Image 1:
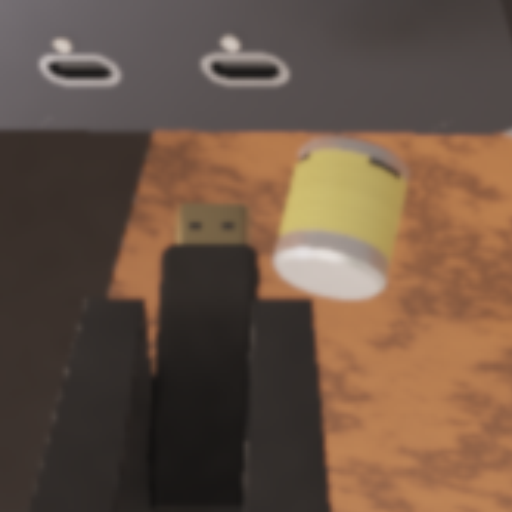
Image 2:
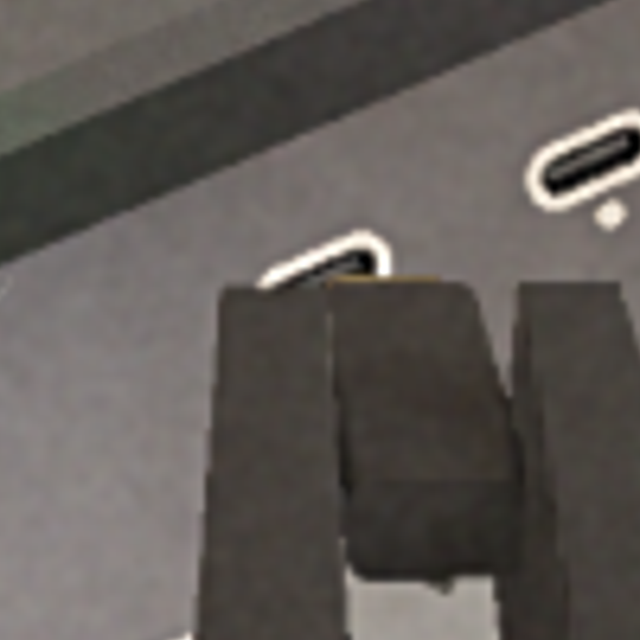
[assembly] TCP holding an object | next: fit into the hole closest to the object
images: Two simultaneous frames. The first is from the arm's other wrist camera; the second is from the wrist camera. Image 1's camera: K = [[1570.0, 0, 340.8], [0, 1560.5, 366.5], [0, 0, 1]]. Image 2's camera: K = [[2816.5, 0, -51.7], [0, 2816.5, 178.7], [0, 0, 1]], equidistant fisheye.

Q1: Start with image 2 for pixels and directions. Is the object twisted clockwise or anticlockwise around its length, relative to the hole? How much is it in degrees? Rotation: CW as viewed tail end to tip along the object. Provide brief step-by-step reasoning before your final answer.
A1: Across its tip, its midline runs from [323, 292] to [446, 291]
Matched to the hole, that would run from [326, 311] to [443, 272]
So it's rolled about 19° clockwise
Answer: 19° clockwise
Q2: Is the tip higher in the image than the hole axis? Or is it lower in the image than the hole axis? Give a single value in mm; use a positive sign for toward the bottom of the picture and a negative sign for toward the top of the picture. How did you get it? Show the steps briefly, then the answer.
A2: Tip at [385, 291], hole at [321, 282]
Gap along the axis ≈ 16.5 mm
Pushed straight in, it lands at [304, 219]
Its miss has a component of 64.0 px toward the top of the picture
Scale that way ≈ 13.32 px/mm
Offset = 64.0 / 13.32 = 4.8 mm
Answer: -4.8
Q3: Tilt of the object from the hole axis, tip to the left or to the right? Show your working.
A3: Tip at [385, 291]
30 mm back along its center line: [422, 469]
If it were straight, that would be at [568, 456]
The difference has a component of 138.3 px to the left
At about 16.4 px/mm, that's 138.3 / 16.4 = 8.4 mm
Its tail end leans asin(8.4 / 30) = 16° that way, so its tip points to the right
Answer: Right
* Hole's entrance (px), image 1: [245, 69]
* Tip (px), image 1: [213, 208]
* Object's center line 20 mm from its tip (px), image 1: [206, 360]
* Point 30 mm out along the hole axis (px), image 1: [158, 277]
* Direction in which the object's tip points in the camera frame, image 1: [-0.01, -0.86, 0.50]
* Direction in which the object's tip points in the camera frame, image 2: [0.08, -0.29, 0.95]
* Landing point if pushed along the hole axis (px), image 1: [257, 99]
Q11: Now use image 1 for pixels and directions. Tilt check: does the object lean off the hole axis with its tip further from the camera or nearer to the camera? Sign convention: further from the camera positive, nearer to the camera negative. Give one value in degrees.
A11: +5
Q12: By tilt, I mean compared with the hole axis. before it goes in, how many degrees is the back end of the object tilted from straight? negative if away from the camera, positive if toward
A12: +5°
